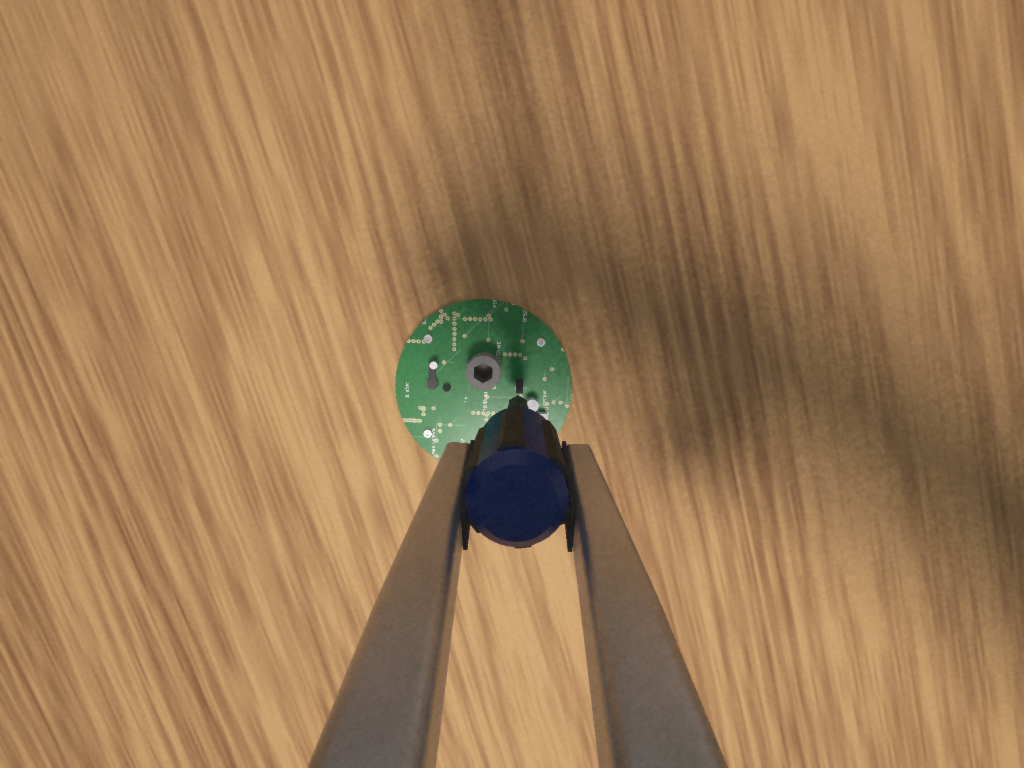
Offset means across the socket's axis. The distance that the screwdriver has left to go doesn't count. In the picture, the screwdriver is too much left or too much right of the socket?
Too much right
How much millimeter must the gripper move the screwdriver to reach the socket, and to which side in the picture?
16.8 mm to the left
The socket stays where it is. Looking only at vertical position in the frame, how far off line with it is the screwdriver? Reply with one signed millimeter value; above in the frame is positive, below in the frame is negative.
-13.9 mm
